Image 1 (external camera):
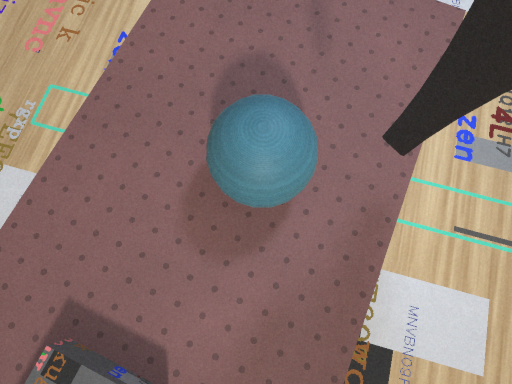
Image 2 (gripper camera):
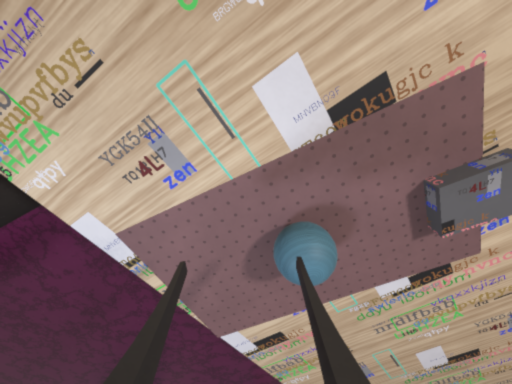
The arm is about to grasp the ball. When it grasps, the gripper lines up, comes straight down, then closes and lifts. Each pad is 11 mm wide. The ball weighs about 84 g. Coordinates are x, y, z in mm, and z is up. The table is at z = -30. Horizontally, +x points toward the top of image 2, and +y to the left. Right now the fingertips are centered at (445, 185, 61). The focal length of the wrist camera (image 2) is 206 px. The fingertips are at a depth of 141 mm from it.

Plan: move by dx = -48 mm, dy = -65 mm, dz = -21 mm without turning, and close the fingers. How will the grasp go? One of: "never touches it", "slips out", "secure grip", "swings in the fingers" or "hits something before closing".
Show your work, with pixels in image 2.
Open fingertips: (274, 286) and (358, 282)
Their height above the table: 70 mm
Way in: clear.
Between the pads: nothing. They close 6 mm short of it.
Answer: never touches it

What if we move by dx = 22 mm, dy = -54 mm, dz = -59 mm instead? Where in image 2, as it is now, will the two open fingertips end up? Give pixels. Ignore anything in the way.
(261, 196) and (344, 192)

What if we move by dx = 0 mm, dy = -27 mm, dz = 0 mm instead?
(226, 265) and (335, 260)

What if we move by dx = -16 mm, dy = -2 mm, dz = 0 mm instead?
(192, 282) and (297, 277)

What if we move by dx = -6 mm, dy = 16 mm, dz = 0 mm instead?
(163, 273) and (271, 268)

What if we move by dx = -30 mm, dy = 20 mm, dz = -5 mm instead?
(167, 290) and (265, 286)

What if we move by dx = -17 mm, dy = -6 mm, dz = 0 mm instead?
(198, 282) and (302, 278)

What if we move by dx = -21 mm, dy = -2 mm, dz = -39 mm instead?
(204, 249) and (287, 246)
